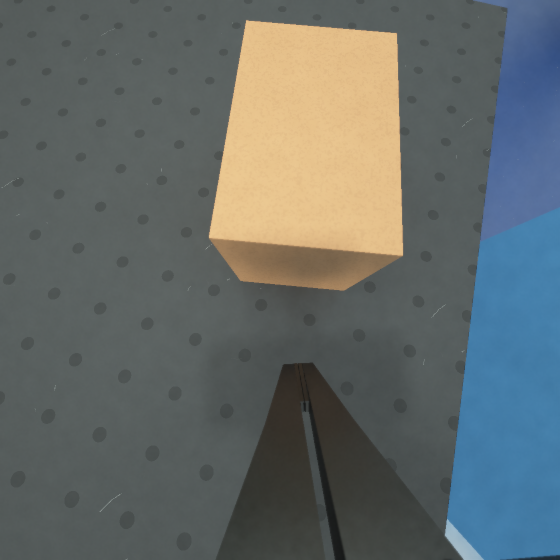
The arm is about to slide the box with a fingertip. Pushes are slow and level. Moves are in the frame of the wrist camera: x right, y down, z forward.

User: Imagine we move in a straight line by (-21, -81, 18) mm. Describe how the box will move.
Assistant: It slides, and turns clockwise by about 10° (seen from above).

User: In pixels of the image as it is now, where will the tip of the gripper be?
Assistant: (260, 221)

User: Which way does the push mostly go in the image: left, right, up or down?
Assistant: up
